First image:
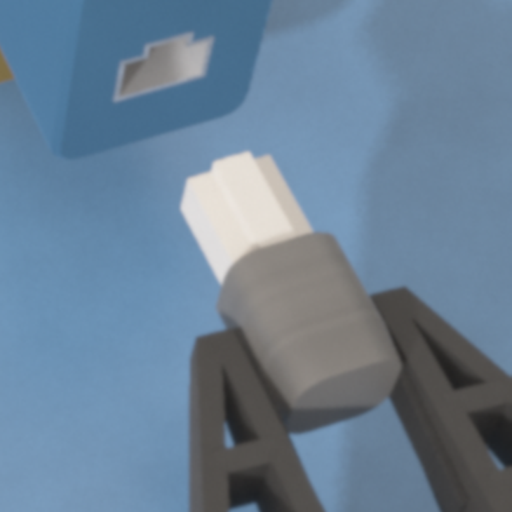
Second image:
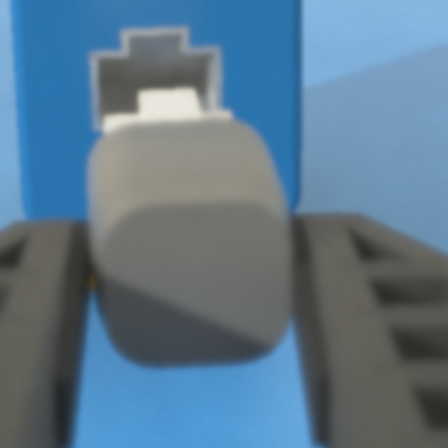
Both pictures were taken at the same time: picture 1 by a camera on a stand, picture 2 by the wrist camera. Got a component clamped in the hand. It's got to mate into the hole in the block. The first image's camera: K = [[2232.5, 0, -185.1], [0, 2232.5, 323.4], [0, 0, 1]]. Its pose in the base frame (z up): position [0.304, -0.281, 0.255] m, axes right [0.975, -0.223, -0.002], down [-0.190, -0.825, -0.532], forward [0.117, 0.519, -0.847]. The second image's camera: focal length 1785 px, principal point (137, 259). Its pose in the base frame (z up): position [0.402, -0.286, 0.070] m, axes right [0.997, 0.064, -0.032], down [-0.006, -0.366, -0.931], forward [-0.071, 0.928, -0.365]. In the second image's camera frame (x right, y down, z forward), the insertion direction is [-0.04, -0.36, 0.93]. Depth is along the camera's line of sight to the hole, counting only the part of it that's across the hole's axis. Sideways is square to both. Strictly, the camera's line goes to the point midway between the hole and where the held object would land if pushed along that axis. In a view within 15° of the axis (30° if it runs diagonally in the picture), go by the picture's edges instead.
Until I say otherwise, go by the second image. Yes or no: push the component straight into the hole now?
Yes. It's lined up and straight, so slide it straight in.
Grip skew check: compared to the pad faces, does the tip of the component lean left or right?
left
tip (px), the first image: (224, 180)
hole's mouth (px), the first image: (163, 69)
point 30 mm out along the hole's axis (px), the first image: (258, 243)
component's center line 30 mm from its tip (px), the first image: (326, 366)
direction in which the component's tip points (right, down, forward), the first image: [-0.33, -0.80, 0.50]
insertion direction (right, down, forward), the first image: [-0.33, -0.80, 0.50]
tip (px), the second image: (168, 146)
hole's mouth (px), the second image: (156, 89)
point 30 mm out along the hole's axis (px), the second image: (174, 182)
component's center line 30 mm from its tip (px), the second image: (192, 263)
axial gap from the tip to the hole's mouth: 19.5 mm
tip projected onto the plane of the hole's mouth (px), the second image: (156, 89)
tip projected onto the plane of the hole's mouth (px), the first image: (163, 69)
